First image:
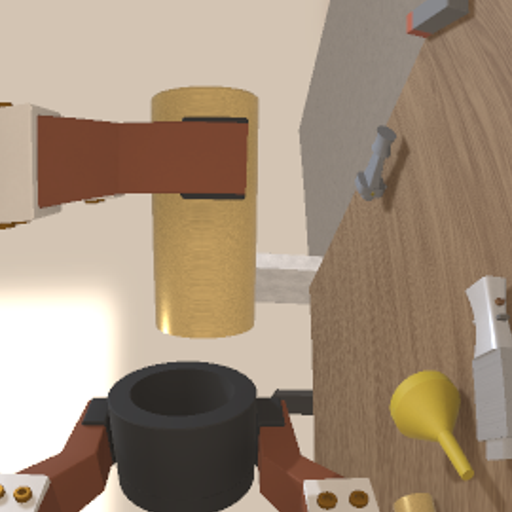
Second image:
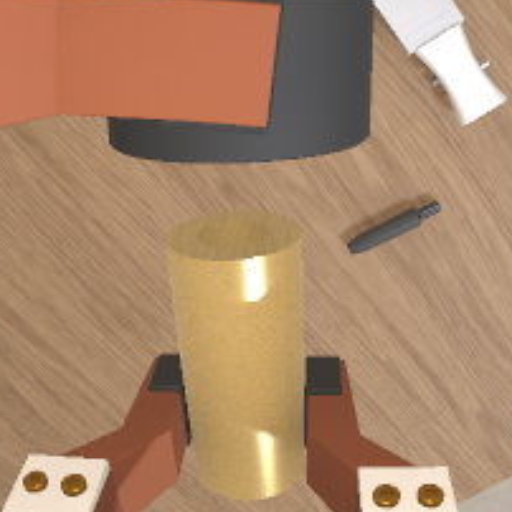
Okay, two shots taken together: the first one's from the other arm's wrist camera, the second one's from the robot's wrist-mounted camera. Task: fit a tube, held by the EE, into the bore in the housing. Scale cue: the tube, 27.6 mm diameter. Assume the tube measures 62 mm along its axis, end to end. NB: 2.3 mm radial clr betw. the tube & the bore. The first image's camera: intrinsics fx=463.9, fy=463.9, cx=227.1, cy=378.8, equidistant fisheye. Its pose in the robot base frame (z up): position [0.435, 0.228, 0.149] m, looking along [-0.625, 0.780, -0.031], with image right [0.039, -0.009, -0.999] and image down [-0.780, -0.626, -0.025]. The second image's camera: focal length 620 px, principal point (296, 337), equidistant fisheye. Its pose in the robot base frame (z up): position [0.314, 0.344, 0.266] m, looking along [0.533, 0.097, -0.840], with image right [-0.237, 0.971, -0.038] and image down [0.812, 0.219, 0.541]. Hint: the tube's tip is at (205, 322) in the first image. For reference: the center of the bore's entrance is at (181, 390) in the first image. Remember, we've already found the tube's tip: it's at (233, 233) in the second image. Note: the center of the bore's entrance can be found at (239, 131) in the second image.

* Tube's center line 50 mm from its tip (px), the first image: (204, 140)
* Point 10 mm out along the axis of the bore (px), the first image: (180, 359)
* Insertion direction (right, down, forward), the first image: [0.00, 0.90, 0.43]
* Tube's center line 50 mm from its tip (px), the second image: (247, 427)
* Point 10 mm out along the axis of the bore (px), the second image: (240, 185)
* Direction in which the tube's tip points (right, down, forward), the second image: [-0.02, -0.86, -0.52]
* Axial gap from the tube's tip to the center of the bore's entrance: 22.4 mm
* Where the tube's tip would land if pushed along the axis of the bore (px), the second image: (229, 123)
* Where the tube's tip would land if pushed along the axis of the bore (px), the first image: (206, 394)
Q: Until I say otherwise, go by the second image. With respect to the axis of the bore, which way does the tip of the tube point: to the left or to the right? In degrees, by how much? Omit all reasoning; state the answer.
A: Left, 1.3°
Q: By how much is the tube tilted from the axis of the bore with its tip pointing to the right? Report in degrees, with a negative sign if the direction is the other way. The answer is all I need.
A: -1.3
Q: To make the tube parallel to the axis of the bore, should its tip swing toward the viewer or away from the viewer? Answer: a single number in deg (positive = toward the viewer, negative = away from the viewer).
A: -0.3
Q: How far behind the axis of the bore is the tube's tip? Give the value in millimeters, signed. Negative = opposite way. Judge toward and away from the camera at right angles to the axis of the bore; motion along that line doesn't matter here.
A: +7.9
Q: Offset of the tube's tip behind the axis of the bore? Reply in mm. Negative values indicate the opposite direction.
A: +7.9
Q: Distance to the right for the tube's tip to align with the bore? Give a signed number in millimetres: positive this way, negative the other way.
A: +1.8
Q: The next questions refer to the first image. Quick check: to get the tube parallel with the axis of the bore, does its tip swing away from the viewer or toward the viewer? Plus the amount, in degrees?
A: Away, 1.3°
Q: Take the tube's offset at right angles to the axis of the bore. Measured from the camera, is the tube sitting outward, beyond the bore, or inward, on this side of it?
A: Inward
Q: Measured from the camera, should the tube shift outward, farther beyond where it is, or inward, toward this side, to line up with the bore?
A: Outward
